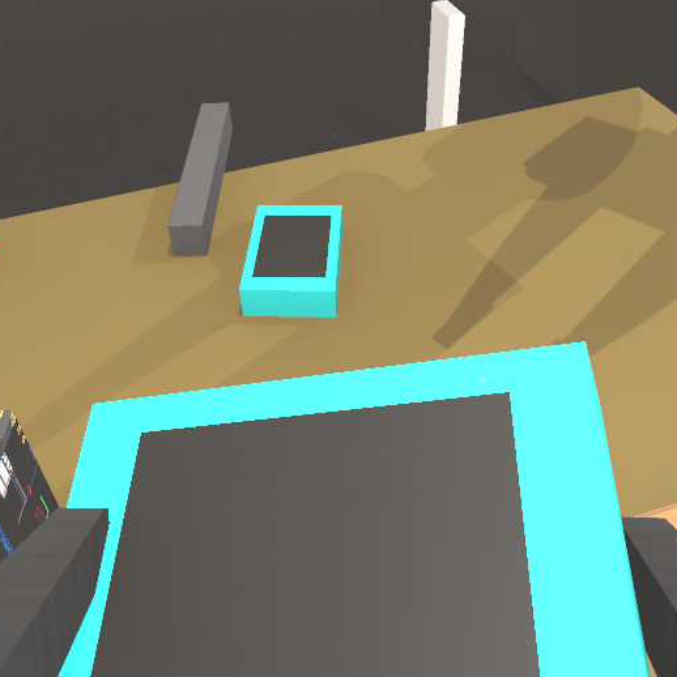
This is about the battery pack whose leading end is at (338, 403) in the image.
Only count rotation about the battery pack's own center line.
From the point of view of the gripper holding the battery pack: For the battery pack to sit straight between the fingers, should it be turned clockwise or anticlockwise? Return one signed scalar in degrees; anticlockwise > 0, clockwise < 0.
-19
